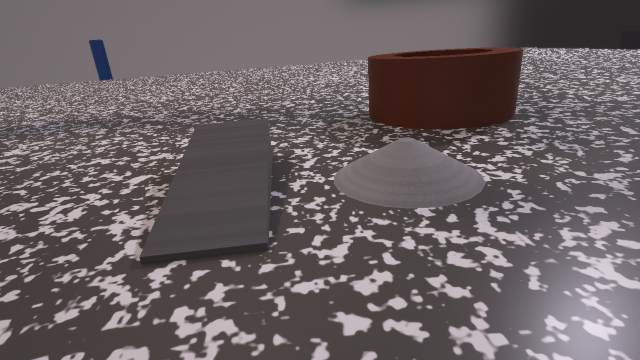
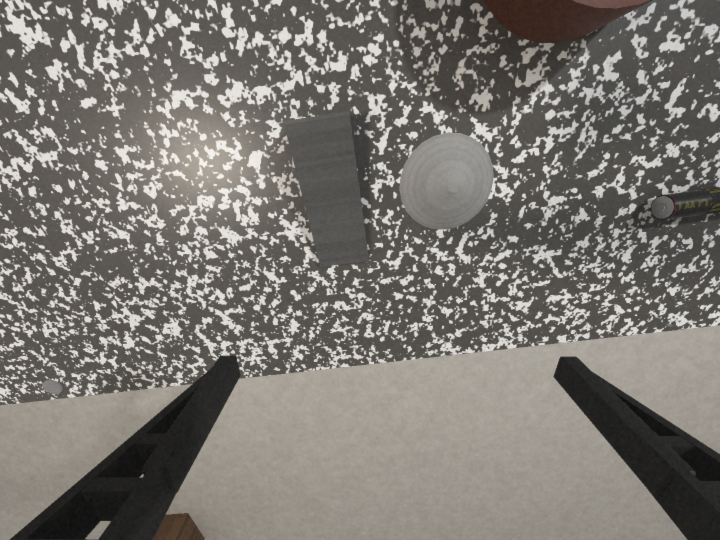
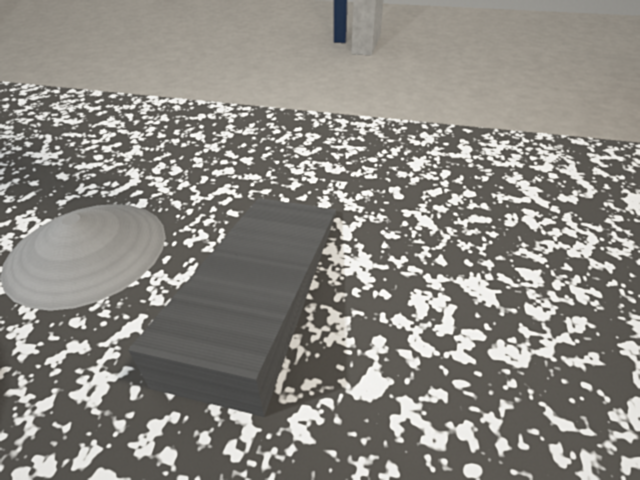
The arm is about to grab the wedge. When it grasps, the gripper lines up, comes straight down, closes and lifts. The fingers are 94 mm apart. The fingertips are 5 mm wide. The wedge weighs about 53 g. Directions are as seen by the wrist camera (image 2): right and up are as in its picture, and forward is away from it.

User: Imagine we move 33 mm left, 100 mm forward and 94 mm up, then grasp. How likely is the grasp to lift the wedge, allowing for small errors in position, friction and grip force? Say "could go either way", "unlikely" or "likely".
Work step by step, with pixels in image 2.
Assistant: Open fingertips: (253, 169) and (398, 169)
Their height above the table: 27 mm
Way in: clear.
Between the pads: nothing. They close 8 mm short of it.
Answer: unlikely
